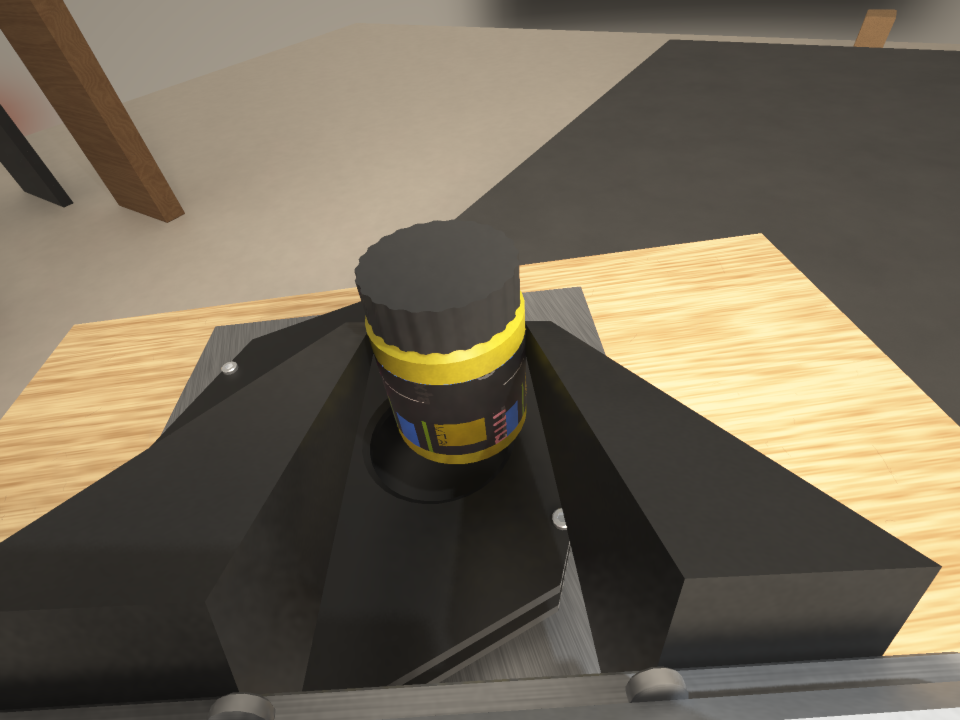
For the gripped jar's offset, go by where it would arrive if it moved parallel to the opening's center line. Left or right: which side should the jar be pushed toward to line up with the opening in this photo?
left
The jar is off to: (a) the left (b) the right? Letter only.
b
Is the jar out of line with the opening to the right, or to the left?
right
